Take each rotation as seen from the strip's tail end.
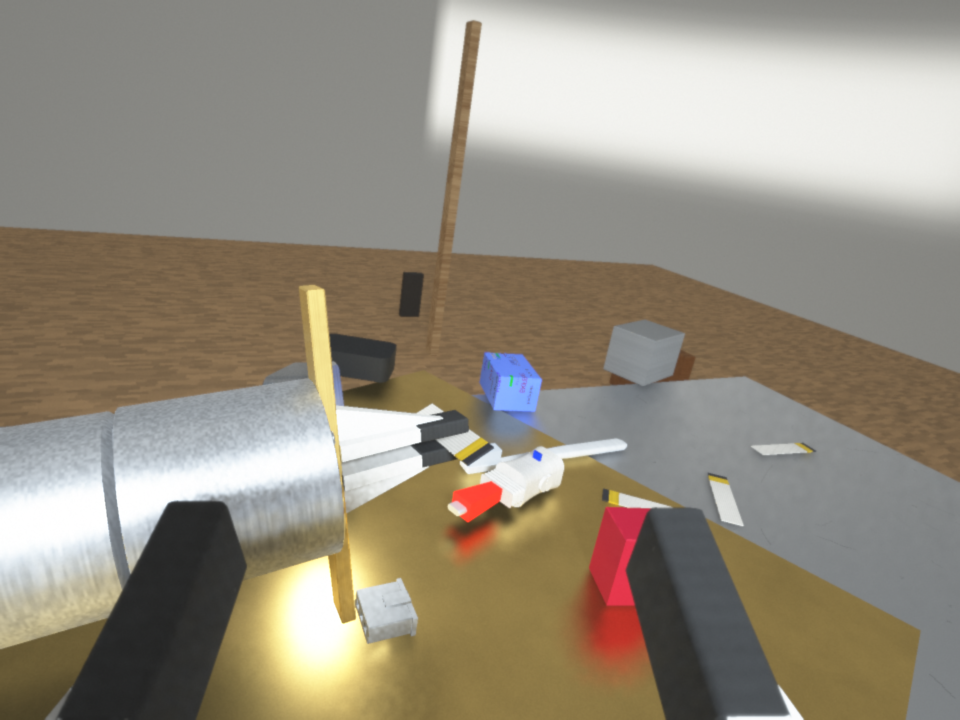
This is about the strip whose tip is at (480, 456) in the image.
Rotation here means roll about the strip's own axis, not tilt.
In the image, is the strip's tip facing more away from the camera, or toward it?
toward
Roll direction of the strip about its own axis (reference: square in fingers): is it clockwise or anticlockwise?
clockwise
